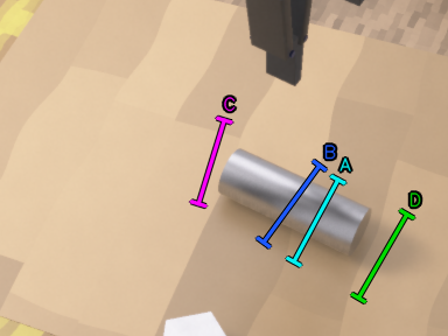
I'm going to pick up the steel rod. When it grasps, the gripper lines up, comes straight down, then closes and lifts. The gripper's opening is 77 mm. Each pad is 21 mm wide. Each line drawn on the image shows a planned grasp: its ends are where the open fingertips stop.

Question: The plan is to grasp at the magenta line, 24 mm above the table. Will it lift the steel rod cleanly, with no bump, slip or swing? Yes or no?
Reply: No
